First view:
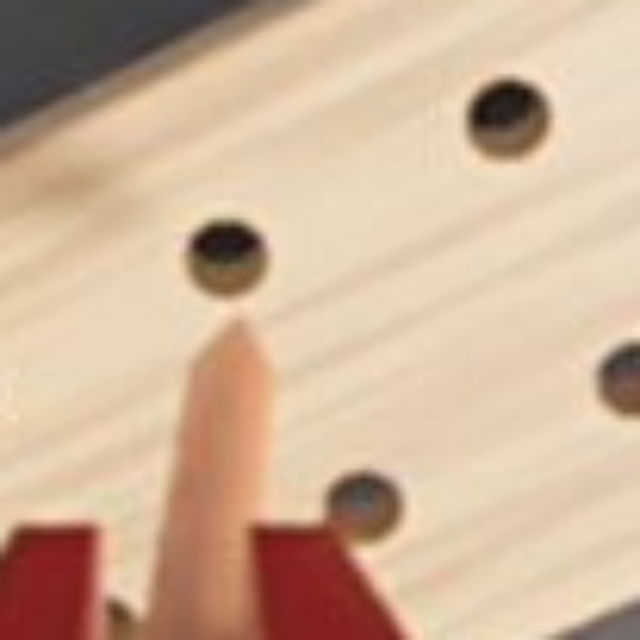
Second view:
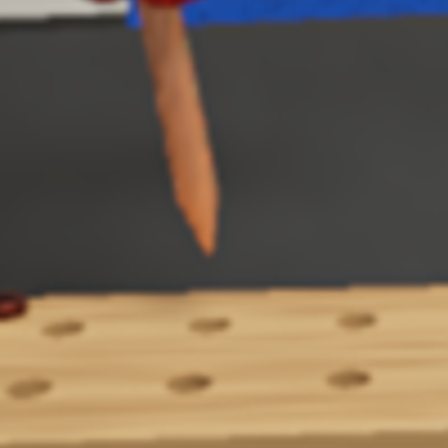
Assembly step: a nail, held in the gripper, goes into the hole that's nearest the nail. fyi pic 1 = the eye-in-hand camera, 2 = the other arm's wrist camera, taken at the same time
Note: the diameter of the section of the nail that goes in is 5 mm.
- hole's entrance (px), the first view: [226, 258]
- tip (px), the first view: [239, 319]
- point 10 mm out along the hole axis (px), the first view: [230, 322]
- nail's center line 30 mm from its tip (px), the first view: [196, 621]
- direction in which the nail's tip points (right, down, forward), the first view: [0.09, -0.39, 0.92]
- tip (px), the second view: [209, 251]
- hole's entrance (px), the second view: [210, 325]
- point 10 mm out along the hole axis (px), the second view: [204, 252]
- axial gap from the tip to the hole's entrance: 10 mm
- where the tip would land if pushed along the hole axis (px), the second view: [215, 324]
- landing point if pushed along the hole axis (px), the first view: [235, 254]
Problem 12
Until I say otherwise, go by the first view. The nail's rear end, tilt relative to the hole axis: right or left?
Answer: left
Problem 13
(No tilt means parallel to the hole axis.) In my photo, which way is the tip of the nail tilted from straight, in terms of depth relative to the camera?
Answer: Toward the camera
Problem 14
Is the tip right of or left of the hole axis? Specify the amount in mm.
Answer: right, 1 mm
